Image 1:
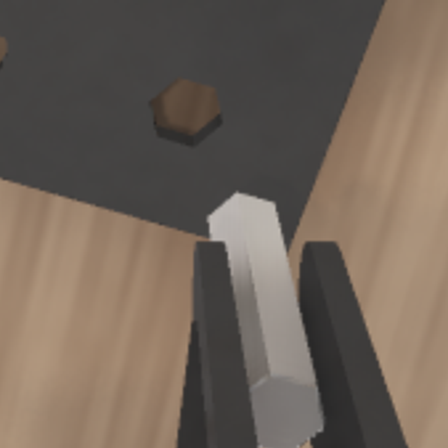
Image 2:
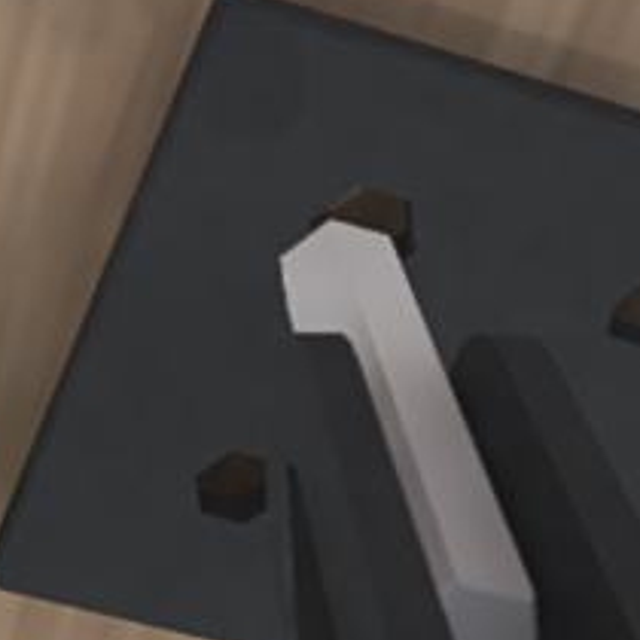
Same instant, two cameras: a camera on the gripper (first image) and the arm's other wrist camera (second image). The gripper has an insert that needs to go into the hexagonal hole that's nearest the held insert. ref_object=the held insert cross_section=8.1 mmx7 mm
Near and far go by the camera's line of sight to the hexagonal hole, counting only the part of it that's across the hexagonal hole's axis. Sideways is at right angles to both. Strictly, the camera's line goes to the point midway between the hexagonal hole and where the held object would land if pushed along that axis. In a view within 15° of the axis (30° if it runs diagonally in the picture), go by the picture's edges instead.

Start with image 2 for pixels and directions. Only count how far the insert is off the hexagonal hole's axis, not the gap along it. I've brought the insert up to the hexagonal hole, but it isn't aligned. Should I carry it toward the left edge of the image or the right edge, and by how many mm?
The right edge, 2.5 mm
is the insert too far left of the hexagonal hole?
yes
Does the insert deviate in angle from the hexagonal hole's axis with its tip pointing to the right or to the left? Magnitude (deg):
0°
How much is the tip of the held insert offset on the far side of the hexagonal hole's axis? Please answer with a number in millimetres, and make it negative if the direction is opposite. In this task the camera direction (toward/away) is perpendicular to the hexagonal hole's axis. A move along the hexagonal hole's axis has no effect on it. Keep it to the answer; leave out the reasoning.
-7.8
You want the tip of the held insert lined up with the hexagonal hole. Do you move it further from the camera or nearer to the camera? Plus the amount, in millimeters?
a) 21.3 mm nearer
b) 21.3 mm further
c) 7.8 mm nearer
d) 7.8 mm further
d
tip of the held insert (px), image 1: [244, 226]
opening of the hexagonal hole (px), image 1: [186, 112]
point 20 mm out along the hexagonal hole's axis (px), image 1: [194, 187]
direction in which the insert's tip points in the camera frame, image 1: [0.00, -0.30, 0.96]
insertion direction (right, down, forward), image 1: [0.00, -0.30, 0.95]
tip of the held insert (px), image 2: [337, 271]
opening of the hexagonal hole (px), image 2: [363, 236]
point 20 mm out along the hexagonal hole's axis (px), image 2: [420, 381]
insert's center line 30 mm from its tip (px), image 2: [438, 566]
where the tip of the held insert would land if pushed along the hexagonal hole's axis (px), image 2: [298, 162]
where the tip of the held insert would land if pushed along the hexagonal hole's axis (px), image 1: [233, 162]
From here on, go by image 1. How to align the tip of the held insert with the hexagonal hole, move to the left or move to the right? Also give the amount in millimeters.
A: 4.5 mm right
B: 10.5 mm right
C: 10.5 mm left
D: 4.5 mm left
D
